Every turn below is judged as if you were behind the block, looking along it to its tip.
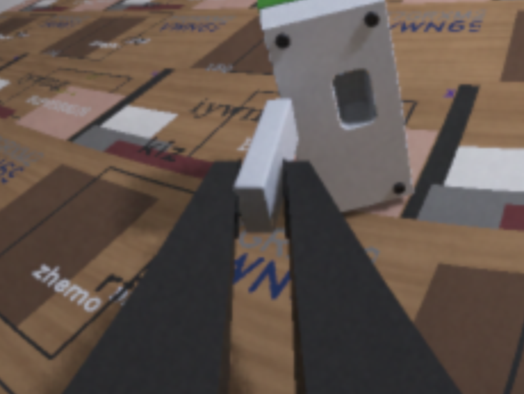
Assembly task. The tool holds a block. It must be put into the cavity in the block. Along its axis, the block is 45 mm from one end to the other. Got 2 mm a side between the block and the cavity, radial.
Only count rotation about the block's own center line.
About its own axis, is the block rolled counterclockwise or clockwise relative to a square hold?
counterclockwise

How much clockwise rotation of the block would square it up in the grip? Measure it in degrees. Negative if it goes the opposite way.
10
